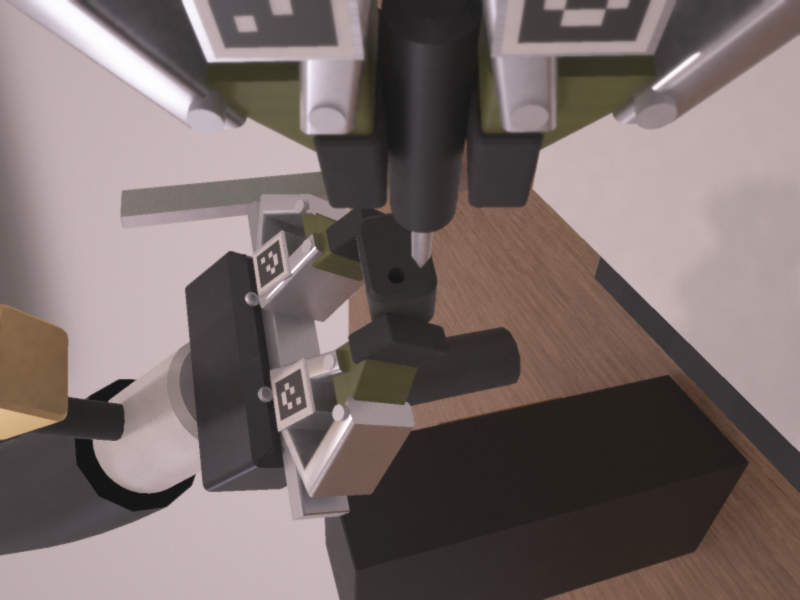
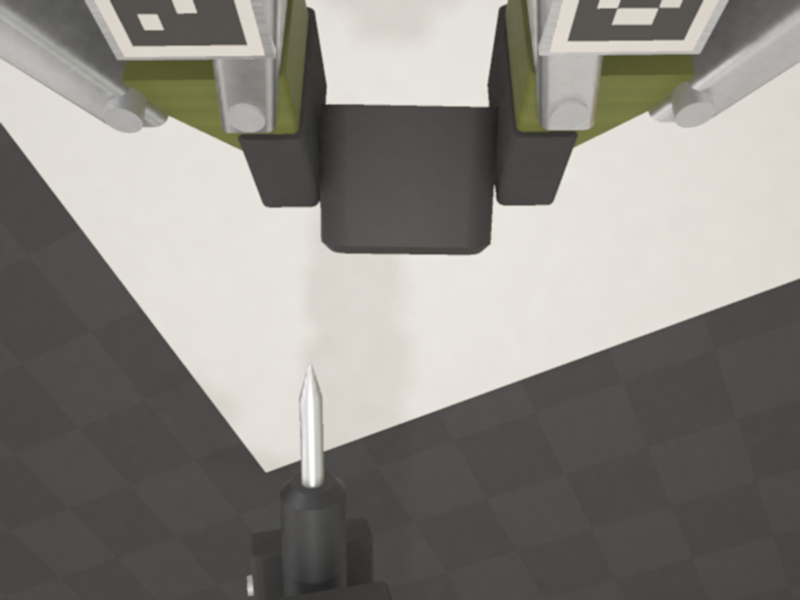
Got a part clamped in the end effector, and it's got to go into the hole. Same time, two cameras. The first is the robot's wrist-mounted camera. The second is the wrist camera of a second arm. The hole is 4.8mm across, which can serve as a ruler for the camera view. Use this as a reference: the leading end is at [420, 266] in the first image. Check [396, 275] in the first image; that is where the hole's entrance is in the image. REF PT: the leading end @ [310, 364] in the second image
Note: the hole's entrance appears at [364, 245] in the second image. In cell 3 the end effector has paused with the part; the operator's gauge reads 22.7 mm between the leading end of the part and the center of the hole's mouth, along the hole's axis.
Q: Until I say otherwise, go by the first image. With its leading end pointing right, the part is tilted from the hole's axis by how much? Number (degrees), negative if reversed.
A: 0

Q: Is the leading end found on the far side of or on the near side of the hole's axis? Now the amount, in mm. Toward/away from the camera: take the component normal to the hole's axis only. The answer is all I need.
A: Near side, 8.9 mm

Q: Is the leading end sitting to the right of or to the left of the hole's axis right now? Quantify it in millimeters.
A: Right, 5.9 mm

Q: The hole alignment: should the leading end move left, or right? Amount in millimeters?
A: Left, 5.9 mm

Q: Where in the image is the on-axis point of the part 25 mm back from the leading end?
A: [423, 207]

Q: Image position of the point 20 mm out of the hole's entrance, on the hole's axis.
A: [395, 238]

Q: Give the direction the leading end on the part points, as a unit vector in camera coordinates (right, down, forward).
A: [0.01, 0.40, 0.92]

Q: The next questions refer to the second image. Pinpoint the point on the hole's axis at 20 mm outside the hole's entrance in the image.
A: [364, 359]

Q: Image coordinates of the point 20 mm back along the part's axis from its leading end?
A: [312, 462]

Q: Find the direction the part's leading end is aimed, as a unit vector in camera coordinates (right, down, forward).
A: [0.02, -0.96, -0.28]

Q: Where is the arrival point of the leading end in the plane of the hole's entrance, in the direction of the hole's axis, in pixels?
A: [307, 240]

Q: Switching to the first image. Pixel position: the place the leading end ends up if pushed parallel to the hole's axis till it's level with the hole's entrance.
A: [419, 305]

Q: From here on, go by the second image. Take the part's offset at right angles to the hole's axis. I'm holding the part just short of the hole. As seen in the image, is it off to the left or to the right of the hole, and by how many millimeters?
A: To the left, 9.5 mm
